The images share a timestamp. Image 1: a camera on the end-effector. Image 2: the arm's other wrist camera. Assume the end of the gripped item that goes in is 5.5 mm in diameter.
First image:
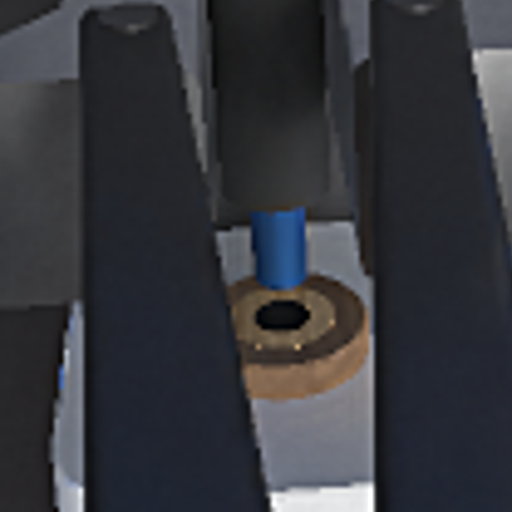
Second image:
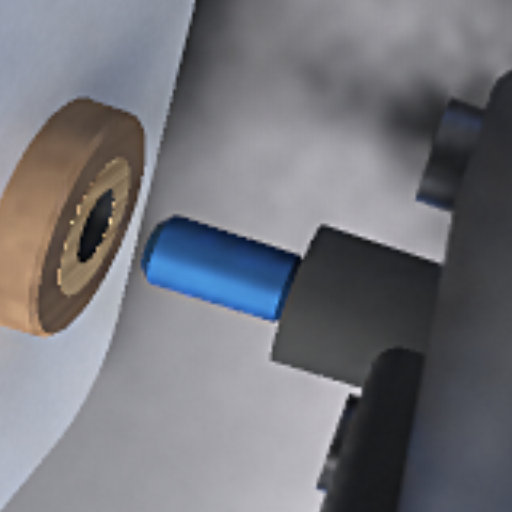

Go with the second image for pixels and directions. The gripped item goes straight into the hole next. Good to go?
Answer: Yes. It's lined up and straight, so slide it straight in.
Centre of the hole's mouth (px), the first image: [282, 316]
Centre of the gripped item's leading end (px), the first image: [281, 280]
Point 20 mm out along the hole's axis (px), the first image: [271, 138]
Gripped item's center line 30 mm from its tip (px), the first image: [265, 6]
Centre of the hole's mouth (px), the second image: [96, 226]
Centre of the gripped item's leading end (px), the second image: [152, 245]
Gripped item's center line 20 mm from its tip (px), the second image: [410, 327]
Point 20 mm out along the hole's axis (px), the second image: [360, 309]
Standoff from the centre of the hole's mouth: 4 mm
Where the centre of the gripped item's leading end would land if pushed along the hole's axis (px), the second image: [95, 227]
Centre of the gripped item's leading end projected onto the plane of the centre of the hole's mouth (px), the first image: [283, 316]
